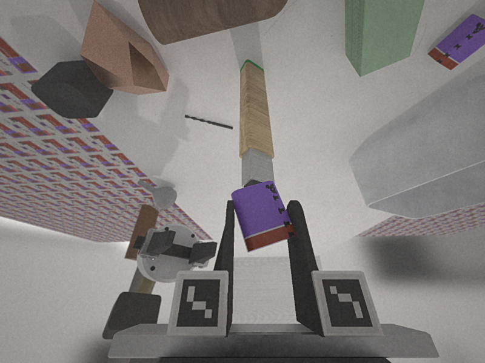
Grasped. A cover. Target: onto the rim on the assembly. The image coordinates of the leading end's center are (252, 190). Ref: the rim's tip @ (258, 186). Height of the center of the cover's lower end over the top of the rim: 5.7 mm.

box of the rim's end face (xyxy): [240, 178, 276, 194]
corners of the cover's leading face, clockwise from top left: (230, 191), (275, 178), (269, 190), (231, 201)
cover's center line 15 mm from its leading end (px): (262, 218)
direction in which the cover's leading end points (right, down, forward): [-0.30, -0.87, 0.39]
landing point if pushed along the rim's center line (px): (251, 181)

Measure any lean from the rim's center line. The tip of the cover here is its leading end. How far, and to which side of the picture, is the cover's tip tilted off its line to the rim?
16.7° to the left

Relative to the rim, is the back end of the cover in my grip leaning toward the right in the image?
Yes

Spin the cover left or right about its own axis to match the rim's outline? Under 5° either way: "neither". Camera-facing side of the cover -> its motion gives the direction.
right

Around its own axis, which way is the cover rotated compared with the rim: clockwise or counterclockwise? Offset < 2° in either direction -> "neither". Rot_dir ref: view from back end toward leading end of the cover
counterclockwise

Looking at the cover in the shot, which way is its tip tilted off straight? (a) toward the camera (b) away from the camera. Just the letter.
a

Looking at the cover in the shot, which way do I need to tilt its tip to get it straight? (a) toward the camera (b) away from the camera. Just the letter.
b

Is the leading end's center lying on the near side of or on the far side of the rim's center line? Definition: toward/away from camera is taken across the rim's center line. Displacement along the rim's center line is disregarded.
near side

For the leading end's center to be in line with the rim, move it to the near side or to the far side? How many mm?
6 mm to the far side
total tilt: 18.6°
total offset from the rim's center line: 7 mm
